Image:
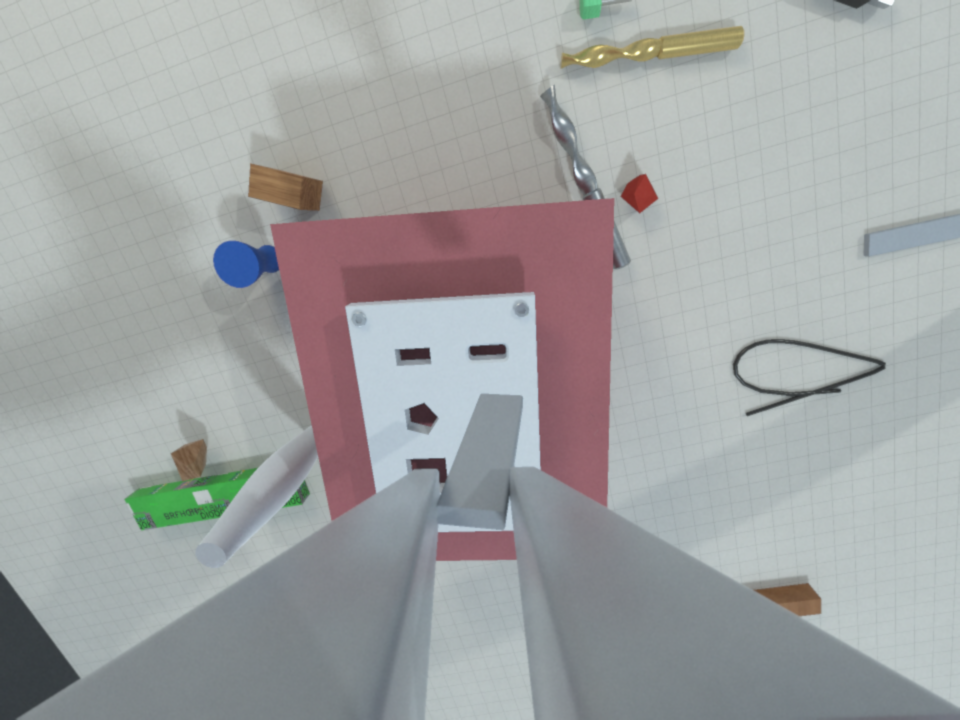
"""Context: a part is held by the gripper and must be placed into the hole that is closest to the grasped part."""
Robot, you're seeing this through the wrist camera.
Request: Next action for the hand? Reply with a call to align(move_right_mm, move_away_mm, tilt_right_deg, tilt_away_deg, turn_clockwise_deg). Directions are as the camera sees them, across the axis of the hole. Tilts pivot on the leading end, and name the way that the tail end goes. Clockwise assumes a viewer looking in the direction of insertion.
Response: align(-6.6, -2.6, 5, -1, -3)
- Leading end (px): (501, 400)
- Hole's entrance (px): (487, 353)
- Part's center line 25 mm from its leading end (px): (491, 438)
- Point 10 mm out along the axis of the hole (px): (486, 360)
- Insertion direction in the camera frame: [0.06, -0.31, 0.95]
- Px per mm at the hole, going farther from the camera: 2.3
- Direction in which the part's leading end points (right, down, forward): [0.15, -0.32, 0.94]
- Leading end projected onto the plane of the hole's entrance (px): (502, 360)
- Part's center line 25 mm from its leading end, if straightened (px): (500, 437)
